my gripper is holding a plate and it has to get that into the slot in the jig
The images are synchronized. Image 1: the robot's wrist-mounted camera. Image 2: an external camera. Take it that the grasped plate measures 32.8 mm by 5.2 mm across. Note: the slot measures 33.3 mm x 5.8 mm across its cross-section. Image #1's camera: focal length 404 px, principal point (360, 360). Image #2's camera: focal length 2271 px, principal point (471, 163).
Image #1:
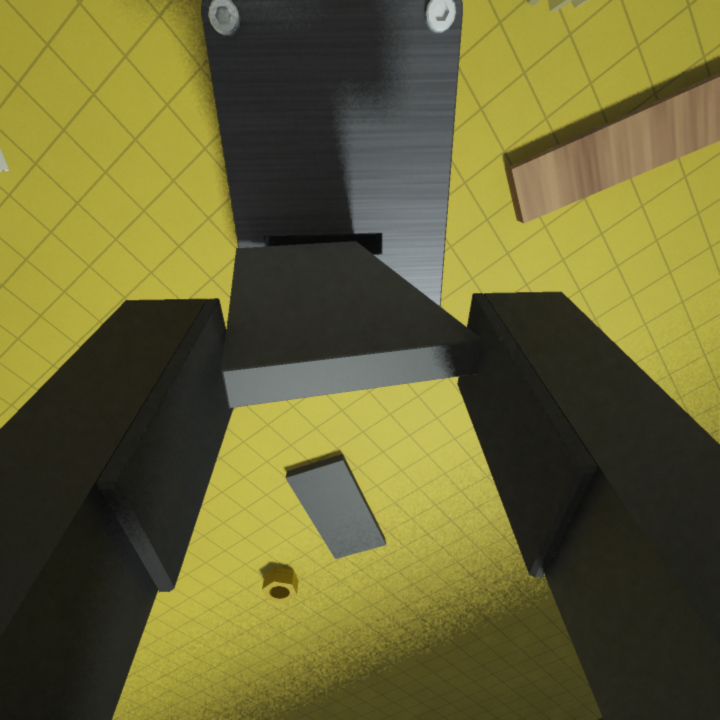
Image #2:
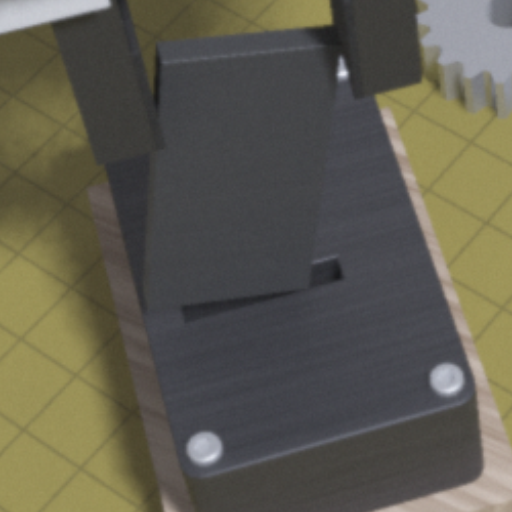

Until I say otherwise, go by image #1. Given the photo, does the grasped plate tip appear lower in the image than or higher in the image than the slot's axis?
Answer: lower

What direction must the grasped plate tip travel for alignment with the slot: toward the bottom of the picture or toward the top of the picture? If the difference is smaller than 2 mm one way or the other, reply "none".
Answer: none

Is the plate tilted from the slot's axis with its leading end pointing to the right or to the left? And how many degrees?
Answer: 12 deg left

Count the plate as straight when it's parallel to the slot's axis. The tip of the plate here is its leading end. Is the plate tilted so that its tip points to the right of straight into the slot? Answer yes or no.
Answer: no

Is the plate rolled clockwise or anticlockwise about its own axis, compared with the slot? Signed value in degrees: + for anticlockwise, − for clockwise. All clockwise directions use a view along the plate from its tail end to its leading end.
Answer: -1

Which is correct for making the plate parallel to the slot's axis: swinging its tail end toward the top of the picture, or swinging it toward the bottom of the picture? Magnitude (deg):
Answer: 1 deg down
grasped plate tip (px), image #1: (298, 254)
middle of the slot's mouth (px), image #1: (323, 245)
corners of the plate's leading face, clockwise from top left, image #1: (236, 248), (355, 241), (356, 259), (238, 267)
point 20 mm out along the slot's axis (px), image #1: (320, 262)
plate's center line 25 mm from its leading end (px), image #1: (310, 277)
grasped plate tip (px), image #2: (226, 289)
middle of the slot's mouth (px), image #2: (261, 289)
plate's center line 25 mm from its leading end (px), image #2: (234, 209)
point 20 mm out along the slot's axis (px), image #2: (247, 231)
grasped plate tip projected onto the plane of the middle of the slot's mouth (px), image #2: (229, 302)
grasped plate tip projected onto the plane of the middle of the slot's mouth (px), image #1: (300, 250)
